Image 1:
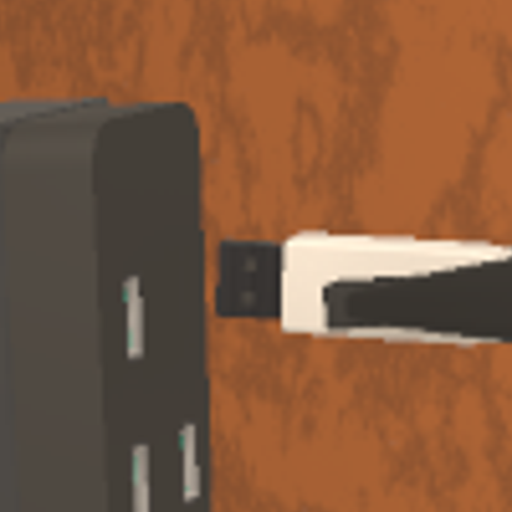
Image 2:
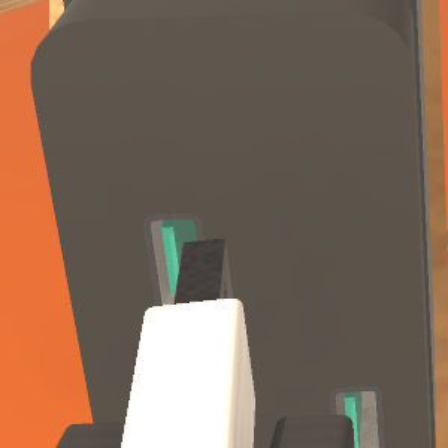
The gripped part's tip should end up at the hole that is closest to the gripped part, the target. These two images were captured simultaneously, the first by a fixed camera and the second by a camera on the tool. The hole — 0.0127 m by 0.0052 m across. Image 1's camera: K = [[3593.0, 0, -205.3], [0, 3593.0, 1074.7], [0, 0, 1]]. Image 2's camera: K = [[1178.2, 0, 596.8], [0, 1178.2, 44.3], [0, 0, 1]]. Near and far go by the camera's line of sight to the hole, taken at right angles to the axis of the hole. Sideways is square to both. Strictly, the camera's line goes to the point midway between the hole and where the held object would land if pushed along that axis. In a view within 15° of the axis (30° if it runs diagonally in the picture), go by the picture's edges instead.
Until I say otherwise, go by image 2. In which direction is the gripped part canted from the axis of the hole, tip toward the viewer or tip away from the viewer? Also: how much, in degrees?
toward, 3°
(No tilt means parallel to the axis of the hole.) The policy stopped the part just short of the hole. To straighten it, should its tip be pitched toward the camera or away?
Its tip should be pitched away from the camera.
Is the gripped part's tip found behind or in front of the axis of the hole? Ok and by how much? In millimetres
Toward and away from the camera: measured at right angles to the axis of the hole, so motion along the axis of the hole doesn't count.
in front, 8 mm
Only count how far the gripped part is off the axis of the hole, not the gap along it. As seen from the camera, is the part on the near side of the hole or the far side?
near
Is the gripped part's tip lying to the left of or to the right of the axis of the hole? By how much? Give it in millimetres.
right, 4 mm
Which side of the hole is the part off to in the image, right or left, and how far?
Right, 4 mm
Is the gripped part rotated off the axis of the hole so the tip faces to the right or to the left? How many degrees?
left, 6°
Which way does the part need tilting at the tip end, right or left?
Right
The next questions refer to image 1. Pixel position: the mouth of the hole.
[133, 318]
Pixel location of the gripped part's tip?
[220, 277]
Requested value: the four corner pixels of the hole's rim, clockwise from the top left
[125, 281], [138, 277], [141, 354], [128, 359]
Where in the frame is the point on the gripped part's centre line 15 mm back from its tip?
[308, 283]
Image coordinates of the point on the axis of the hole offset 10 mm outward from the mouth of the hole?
[189, 318]
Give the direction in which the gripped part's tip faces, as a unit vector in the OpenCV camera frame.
[-0.91, -0.15, 0.40]
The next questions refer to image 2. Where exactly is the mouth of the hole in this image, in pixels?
[178, 264]
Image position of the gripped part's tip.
[210, 282]
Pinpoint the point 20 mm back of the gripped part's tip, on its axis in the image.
[196, 412]
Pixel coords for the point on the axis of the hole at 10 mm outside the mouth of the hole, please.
[162, 312]
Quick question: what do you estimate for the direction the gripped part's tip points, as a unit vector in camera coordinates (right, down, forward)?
[-0.22, -0.46, 0.86]
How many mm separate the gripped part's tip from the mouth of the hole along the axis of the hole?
13 mm
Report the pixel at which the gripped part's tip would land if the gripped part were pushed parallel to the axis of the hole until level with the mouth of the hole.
[227, 221]
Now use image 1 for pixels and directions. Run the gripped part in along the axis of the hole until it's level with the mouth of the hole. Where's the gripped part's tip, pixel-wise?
[148, 278]
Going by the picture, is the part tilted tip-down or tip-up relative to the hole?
tip-up
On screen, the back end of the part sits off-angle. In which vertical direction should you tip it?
Up
